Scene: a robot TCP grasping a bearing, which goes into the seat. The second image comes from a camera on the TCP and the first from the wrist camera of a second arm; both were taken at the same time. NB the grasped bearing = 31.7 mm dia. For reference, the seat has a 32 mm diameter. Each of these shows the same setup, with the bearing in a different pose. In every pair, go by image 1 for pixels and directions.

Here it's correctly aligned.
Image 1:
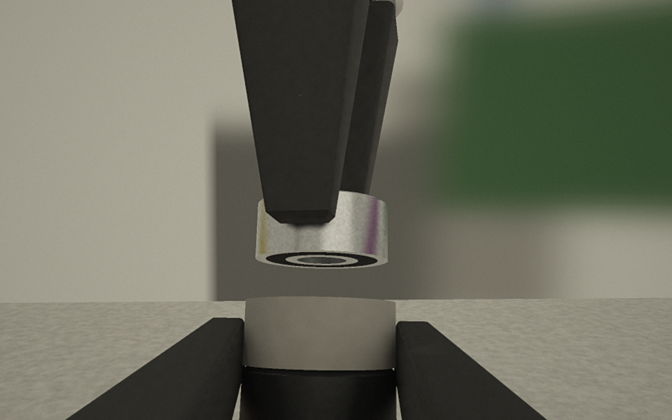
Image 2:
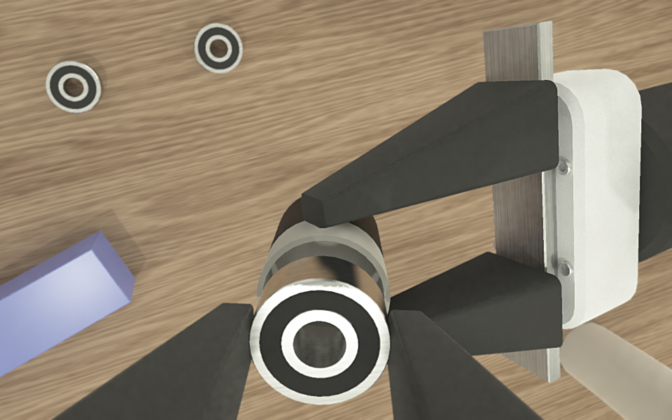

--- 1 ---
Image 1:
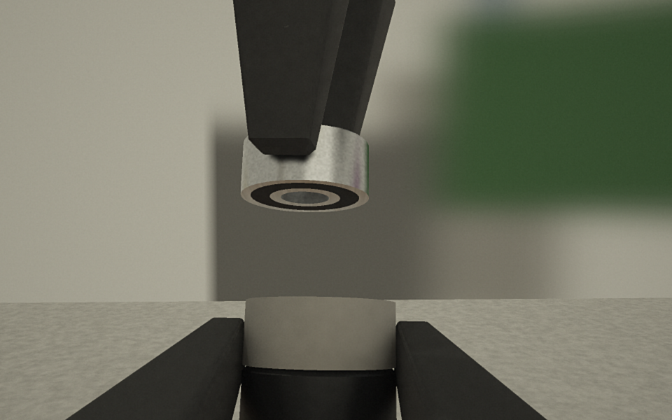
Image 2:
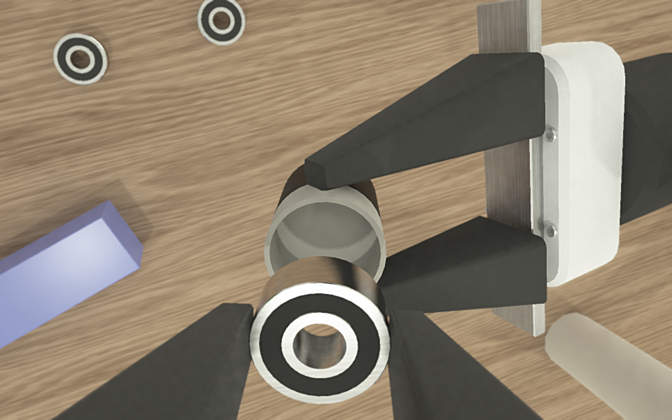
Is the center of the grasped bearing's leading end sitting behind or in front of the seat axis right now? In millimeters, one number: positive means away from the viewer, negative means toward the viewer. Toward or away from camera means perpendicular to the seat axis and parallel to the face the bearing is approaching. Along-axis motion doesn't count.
0.7

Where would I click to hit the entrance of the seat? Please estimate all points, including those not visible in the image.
(320, 301)

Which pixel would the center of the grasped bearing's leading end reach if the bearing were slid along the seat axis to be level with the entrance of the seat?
(301, 301)
